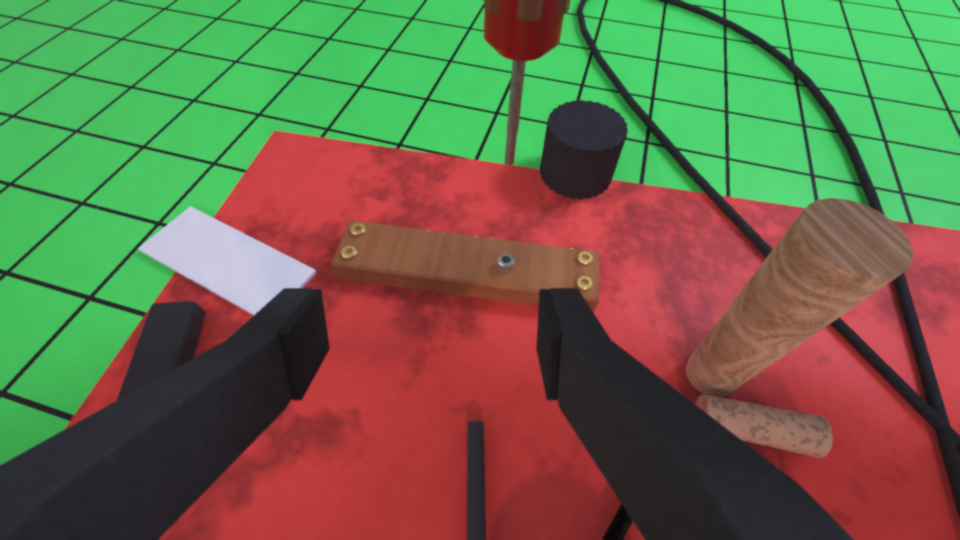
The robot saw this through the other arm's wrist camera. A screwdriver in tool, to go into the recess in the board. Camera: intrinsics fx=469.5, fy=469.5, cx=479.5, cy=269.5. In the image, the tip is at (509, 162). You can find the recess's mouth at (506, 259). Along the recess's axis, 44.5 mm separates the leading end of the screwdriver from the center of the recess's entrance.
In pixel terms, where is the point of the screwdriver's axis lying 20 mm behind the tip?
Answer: (515, 95)
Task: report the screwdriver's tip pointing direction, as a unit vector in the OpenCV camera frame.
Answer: [-0.03, 0.65, 0.76]
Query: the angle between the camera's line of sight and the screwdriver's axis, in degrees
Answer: 53
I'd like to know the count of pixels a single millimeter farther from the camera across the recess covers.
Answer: 2.3
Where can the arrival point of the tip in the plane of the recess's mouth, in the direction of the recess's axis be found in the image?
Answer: (500, 258)
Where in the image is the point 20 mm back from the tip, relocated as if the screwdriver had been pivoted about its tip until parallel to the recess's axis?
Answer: (514, 99)
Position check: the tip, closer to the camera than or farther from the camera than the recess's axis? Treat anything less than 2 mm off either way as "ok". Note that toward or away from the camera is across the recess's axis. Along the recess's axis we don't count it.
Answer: ok
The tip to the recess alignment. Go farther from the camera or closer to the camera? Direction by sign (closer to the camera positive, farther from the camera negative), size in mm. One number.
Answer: 0.1
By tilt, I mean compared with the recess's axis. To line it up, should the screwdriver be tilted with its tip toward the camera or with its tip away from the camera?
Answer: Tilt it 5° with its tip away from the camera.
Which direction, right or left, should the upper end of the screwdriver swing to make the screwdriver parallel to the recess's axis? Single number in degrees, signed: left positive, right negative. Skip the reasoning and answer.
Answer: 0
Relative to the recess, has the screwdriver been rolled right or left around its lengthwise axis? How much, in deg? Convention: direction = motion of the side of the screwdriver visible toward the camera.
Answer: Can't tell exactly from this view: probably between 14° left and 19° right. I'd look again from closer, or from another side.
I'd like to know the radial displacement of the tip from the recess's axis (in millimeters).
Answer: 2.0
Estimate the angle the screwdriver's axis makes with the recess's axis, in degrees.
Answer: 5
